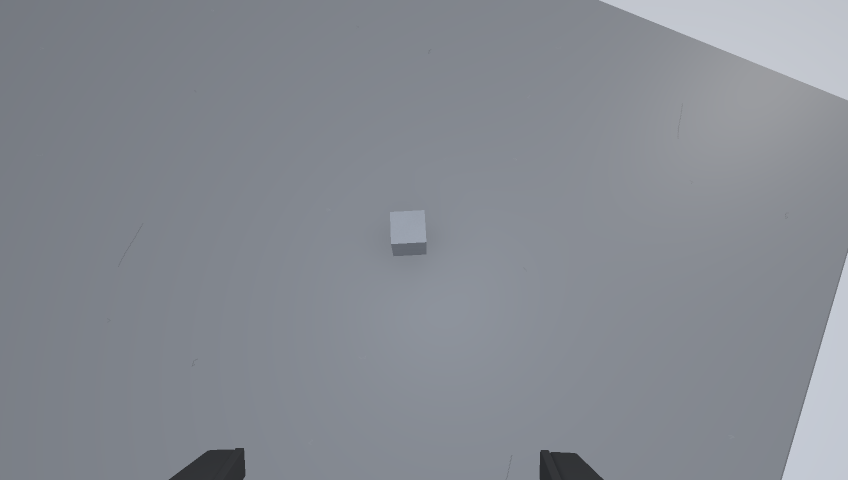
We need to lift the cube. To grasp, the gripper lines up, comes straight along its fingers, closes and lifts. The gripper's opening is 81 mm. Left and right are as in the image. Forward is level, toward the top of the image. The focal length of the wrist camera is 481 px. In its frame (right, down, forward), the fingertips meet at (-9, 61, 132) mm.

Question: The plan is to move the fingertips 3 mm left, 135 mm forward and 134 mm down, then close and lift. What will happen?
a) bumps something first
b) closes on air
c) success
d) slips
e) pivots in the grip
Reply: c
